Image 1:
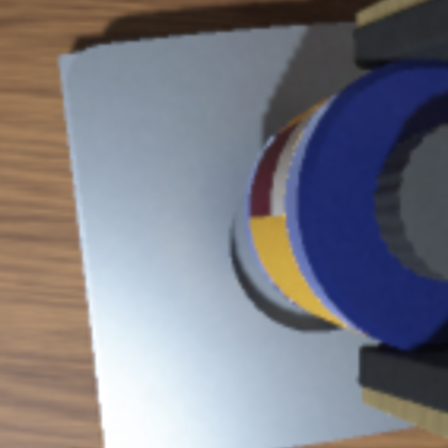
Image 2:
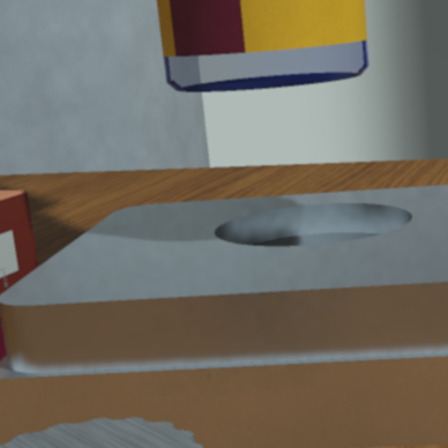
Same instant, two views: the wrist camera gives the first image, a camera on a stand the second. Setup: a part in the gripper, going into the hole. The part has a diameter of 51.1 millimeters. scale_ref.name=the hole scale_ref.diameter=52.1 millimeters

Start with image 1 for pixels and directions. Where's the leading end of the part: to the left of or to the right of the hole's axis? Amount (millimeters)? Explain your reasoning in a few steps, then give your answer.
Leading end at (346, 212), hole at (318, 242)
Gap along the axis ≈ 37.5 mm
Pushed straight in, it lands at (308, 215)
Its miss has a component of 9.9 px to the left
Scale that way ≈ 3.34 px/mm
Offset = 9.9 / 3.34 = 3.0 mm
=> Left, 3.0 mm

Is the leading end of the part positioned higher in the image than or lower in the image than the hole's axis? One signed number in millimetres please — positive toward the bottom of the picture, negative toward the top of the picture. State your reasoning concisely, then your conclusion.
Leading end at (346, 212), hole at (318, 242)
Gap along the axis ≈ 37.5 mm
Pushed straight in, it lands at (308, 215)
Its miss has a component of 26.9 px toward the top of the picture
Scale that way ≈ 3.49 px/mm
Offset = 26.9 / 3.49 = 7.7 mm
=> -7.7

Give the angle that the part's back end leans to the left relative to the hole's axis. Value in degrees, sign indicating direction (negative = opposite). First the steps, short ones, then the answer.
Leading end at (346, 212)
50 mm back along its center line: (426, 205)
If it were straight, that would be at (426, 205)
The difference has a component of 0.0 px to the left
At about 5.05 px/mm, that's 0.0 / 5.05 = 0.0 mm
Its back end leans asin(0.0 / 50) = 0° that way
=> 0

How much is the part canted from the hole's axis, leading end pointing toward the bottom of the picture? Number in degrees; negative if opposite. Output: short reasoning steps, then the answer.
Leading end at (346, 212)
50 mm back along its center line: (426, 205)
If it were straight, that would be at (426, 205)
The difference has a component of 0.0 px toward the top of the picture
At about 5.64 px/mm, that's 0.0 / 5.64 = 0.0 mm
Its back end leans asin(0.0 / 50) = 0° that way
=> 0
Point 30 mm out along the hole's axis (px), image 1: (349, 244)
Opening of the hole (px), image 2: (313, 222)
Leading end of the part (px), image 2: (268, 81)
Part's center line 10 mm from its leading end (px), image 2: (265, 41)
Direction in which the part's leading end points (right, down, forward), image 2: [0.08, 0.96, 0.25]
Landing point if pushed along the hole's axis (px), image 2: (282, 226)
